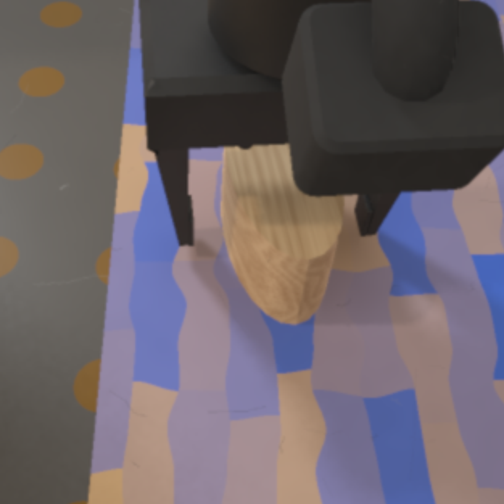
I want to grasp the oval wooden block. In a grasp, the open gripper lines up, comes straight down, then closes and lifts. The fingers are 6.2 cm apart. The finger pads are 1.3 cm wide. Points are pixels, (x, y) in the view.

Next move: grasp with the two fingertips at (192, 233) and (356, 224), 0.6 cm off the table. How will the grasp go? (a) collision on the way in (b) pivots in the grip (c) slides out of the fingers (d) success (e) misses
d
